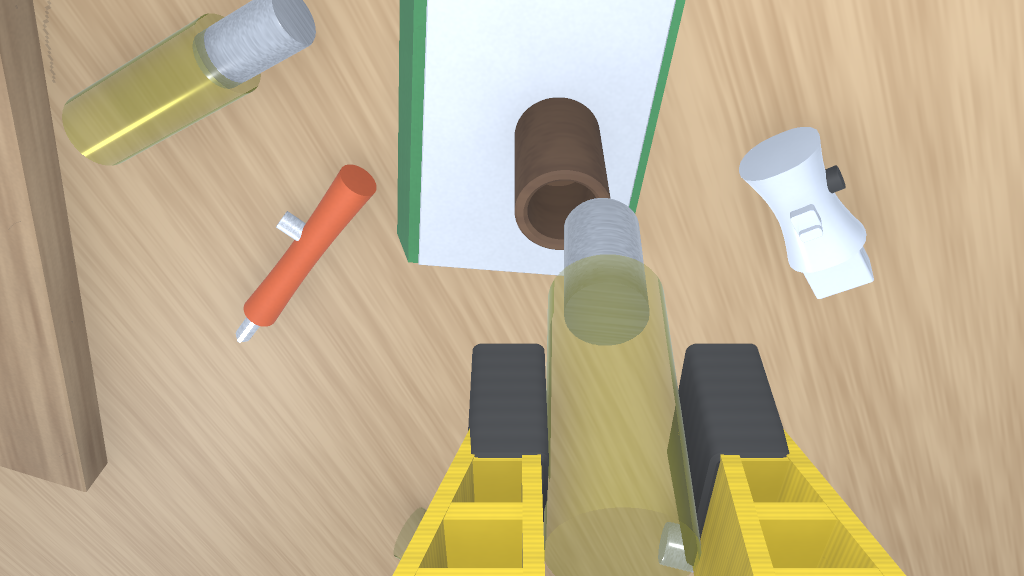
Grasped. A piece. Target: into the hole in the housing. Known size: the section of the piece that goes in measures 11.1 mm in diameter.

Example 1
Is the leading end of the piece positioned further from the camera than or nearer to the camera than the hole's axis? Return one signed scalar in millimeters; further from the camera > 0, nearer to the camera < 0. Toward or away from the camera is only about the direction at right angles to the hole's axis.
-2.6

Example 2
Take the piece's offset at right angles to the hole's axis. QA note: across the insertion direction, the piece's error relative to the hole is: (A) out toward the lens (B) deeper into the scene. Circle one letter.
A

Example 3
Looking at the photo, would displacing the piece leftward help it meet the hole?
Yes

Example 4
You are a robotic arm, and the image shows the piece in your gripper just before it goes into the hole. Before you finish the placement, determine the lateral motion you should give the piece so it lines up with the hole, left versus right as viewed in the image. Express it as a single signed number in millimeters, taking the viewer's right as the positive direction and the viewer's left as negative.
-5.5 mm

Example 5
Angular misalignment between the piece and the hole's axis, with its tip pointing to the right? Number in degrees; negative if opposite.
2.5

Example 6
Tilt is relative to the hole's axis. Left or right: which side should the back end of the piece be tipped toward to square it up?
Right
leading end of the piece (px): [601, 227]
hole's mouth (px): [563, 213]
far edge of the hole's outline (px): [566, 241]
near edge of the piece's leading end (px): [598, 198]
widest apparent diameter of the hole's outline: 72 px
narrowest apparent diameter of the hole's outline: 58 px
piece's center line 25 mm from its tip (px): [608, 344]
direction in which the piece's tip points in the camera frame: [0.04, -0.64, 0.76]
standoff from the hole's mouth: 8.4 mm
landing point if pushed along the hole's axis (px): [596, 195]
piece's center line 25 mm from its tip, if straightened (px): [617, 345]
